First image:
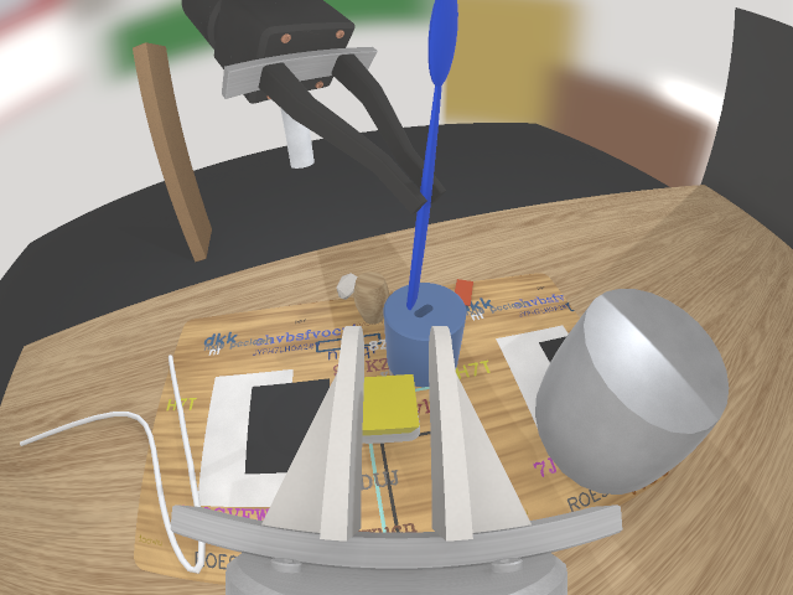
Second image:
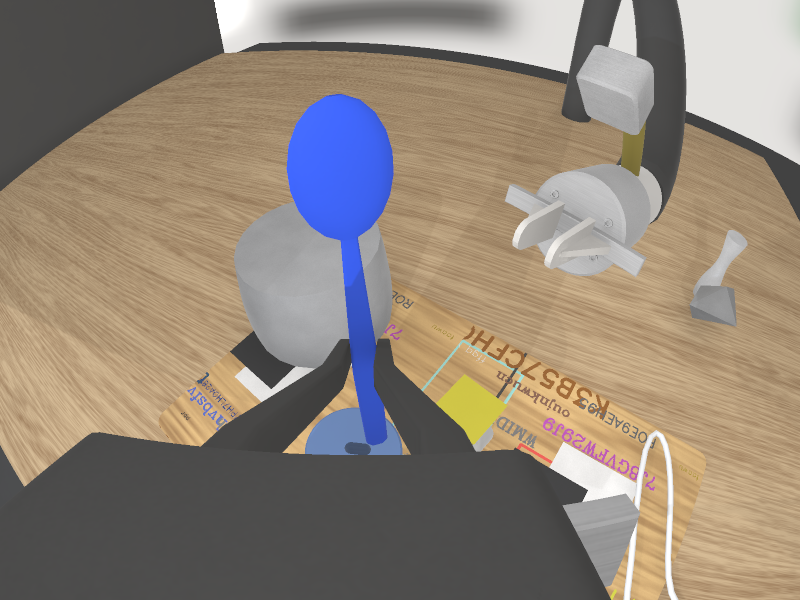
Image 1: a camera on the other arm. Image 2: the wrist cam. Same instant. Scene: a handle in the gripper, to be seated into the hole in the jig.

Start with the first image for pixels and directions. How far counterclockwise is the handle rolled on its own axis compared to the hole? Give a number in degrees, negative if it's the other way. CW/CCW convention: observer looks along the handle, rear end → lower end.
23
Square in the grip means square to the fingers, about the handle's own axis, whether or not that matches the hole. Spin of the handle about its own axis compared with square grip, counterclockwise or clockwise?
counterclockwise
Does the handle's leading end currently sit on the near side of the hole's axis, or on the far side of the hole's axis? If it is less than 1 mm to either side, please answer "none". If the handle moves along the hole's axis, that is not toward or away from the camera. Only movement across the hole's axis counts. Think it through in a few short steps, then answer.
The first image: lower end at [411, 306], hole at [423, 310]
The second image: lower end at [377, 442], hole at [357, 448]
Let g be the gap along the axis, d the offset away from the first image's camera, and s the offset to the right in the first image
s ≈ -7.7 mm
In the first image it looks 2.3 mm out along the axis: 0.72 g + 0.7 d + 0.02 s = 2.3
In the second image it looks 10.5 mm across the axis (right is positive): -0.94 d - 0.33 s = 10.5
Solving: g = 11.6 mm, d = -8.5 mm
=> near side
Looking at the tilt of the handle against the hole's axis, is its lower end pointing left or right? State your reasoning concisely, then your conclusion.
Lower end at [411, 306]
50 mm back along its center line: [420, 236]
If it were straight, that would be at [411, 232]
The difference has a component of 8.8 px right
At about 2.03 px/mm, that's 8.8 / 2.03 = 4.3 mm
Its rear end leans asin(4.3 / 50) = 5° that way, so its lower end points left
=> left
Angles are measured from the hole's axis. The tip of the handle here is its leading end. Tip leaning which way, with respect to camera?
Away from the camera.
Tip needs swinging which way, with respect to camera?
Toward the camera.
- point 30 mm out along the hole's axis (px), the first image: [425, 273]
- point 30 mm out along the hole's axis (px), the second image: [350, 427]
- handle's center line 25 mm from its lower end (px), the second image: [373, 418]
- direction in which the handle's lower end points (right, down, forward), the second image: [0.02, 0.73, 0.68]
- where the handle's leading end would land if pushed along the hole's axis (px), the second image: [378, 450]
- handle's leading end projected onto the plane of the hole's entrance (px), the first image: [411, 320]
